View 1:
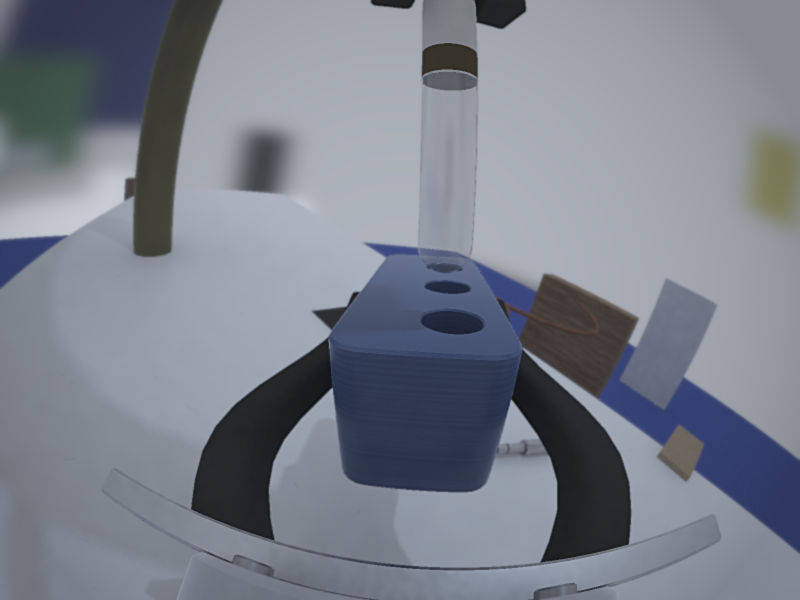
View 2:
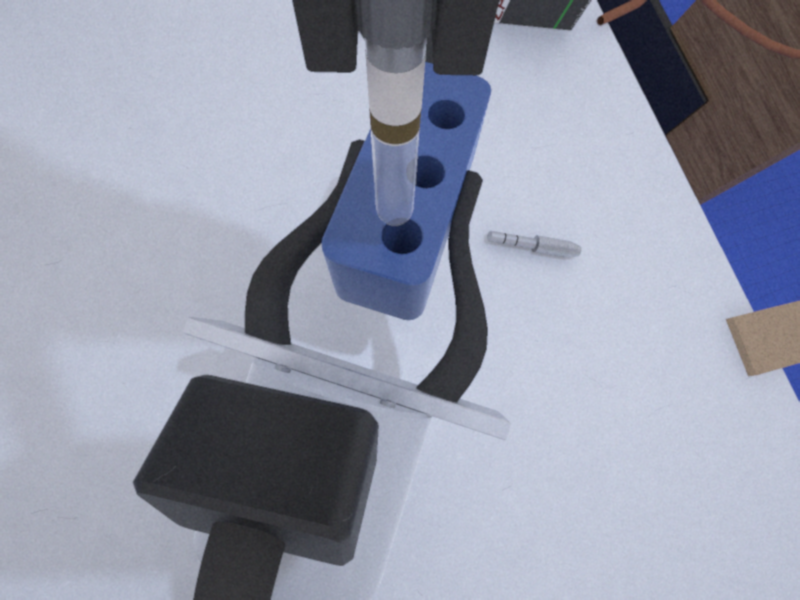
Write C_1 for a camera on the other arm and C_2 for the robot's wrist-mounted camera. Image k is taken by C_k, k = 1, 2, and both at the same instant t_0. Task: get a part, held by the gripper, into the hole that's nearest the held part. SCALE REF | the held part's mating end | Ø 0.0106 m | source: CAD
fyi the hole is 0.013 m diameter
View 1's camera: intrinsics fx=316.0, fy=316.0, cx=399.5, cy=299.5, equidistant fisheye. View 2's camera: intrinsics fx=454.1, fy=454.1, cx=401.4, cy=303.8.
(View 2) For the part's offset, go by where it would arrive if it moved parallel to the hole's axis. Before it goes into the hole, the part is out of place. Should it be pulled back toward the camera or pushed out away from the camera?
Pulled back
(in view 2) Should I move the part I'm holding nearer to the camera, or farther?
I should move it nearer.
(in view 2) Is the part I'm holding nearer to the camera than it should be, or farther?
It's farther than it should be.
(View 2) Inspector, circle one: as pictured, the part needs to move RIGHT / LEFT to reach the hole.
Right
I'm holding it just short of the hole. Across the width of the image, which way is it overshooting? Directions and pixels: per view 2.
To the left.
